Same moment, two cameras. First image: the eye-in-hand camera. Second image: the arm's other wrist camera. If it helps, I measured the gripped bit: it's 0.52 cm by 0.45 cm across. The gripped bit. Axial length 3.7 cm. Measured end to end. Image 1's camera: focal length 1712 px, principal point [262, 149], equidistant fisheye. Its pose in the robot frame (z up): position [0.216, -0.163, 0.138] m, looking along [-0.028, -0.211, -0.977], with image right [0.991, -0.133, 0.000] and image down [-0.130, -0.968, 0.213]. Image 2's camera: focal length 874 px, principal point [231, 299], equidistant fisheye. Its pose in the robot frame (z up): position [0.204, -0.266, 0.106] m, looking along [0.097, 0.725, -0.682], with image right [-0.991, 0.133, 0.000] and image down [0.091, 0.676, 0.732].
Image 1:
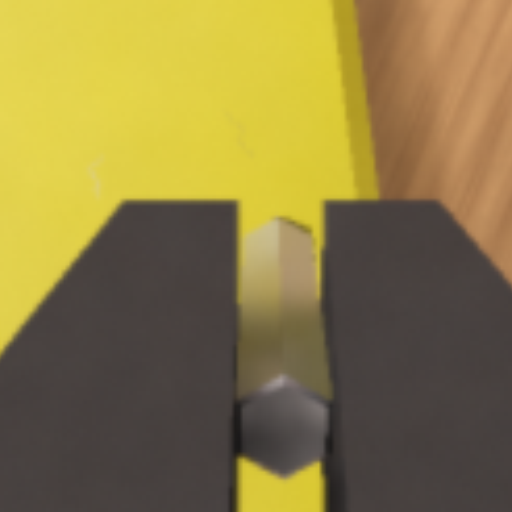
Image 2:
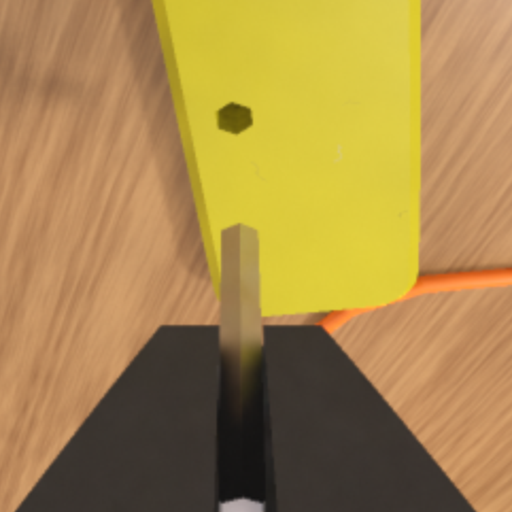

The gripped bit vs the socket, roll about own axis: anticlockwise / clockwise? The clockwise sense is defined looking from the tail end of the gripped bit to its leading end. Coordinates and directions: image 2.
clockwise
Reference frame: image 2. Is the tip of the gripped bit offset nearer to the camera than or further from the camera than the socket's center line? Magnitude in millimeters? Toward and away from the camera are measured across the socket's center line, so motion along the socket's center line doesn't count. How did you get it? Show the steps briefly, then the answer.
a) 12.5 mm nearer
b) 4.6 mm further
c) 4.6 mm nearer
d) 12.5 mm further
Image 2: leading end at [239, 236], socket at [234, 118]
Image 1: leading end at [277, 254], socket at [283, 248]
Let g be the gap along the axis, d the offset away from image 2's camera, and s the offset to the right in image 2
s ≈ 0.6 mm
In image 2 it looks 14.3 mm out along the axis: 0.58 g + 0.82 d = 14.3
In image 1 it looks 0.4 mm out along the axis: 0.27 g - 0.96 d - 0.04 s = 0.4
Solving: g = 18.1 mm, d = 4.6 mm
=> b
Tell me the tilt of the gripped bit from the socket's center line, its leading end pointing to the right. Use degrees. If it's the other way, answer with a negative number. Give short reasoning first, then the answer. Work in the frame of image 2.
Leading end at [239, 236]
30 mm back along its center line: [241, 449]
If it were straight, that would be at [241, 441]
The difference has a component of 0.3 px to the right
At about 9.98 px/mm, that's 0.3 / 9.98 = 0.0 mm
Its tail end leans asin(0.0 / 30) = 0° that way
=> 0
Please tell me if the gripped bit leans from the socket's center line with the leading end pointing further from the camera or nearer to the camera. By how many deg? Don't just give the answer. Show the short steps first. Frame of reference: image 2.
If it were straight, the gripped bit would be seen about 43° from end-on
It's seen about 46° from end-on
Its tail end leans 46 - 43 = 3° further from the camera, so its leading end points nearer to the camera
=> nearer, 3 degrees
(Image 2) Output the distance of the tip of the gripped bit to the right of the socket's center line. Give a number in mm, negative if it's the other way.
0.6
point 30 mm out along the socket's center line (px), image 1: [289, 379]
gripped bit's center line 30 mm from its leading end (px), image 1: [282, 387]
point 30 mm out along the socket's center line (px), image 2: [234, 277]
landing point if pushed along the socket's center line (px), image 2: [238, 146]
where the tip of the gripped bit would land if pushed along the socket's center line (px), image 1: [275, 190]
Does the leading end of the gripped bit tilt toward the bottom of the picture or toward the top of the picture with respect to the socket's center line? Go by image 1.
down
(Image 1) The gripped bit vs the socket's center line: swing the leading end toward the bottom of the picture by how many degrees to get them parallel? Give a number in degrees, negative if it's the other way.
-3
